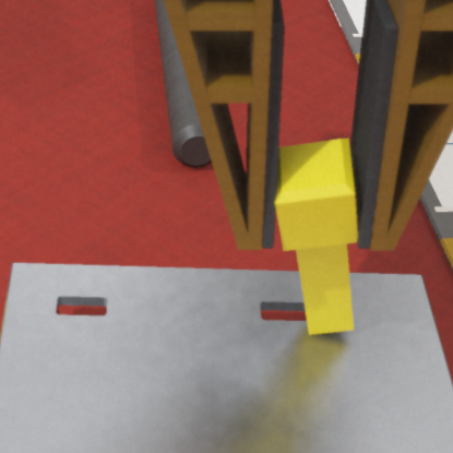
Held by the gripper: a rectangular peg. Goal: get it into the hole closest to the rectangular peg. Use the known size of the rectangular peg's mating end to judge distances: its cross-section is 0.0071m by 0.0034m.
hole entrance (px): (284,311)
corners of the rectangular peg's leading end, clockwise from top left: (307,317), (352,312), (353,329), (309,334)
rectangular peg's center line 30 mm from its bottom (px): (315,191)
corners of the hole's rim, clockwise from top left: (259,301), (307,302), (310,321), (261,320)
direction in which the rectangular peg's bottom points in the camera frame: [0.18, 0.52, 0.83]
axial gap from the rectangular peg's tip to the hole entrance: 1.3 mm
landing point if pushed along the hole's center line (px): (329,329)
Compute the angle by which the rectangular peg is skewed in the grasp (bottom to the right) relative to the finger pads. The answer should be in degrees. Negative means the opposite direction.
10
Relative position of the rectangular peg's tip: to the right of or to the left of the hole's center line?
right
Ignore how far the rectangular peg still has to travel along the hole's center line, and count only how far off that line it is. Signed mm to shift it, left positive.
7.7 mm
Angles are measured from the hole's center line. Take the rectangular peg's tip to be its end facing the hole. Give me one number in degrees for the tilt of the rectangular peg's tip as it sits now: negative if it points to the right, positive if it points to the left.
-12°
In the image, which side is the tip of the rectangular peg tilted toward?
Right
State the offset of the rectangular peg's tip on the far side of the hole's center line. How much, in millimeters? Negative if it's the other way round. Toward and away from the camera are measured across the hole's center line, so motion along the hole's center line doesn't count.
-2.0
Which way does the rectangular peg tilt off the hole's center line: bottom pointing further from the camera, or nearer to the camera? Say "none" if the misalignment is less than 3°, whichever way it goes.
further
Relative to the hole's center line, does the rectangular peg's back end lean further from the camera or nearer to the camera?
nearer
